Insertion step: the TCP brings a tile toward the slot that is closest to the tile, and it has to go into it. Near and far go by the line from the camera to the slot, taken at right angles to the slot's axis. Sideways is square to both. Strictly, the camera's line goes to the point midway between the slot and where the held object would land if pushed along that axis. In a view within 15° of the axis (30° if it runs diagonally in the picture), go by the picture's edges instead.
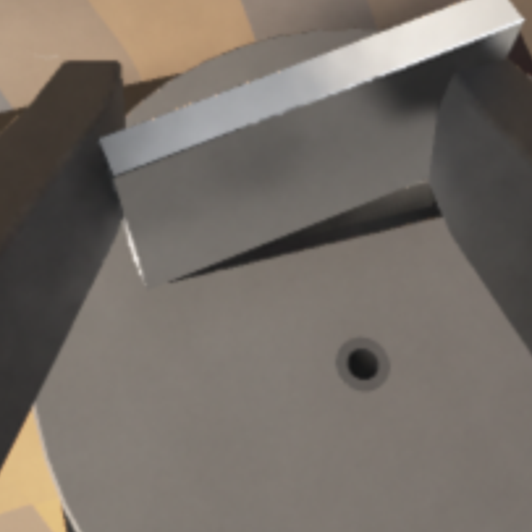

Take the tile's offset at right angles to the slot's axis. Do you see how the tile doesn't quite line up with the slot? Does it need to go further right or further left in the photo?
It needs to go further right.
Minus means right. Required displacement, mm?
-4.8 mm
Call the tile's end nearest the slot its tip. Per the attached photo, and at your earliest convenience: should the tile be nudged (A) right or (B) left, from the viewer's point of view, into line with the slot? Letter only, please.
A
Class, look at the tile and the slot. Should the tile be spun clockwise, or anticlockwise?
clockwise
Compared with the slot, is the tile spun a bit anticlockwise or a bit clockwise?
anticlockwise
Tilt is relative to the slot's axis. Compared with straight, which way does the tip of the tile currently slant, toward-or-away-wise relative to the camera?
Toward the camera
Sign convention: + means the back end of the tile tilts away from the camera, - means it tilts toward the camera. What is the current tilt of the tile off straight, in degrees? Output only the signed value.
+2
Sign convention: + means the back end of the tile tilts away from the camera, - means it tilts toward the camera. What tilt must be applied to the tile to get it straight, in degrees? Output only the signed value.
-2
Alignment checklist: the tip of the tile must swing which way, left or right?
left
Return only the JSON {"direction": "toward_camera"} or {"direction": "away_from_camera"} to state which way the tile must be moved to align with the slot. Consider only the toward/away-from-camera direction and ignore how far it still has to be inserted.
{"direction": "away_from_camera"}
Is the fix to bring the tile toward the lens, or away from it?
Away from the lens, 4.5 mm.
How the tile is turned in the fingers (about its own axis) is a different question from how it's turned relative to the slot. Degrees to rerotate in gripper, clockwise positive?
+23°
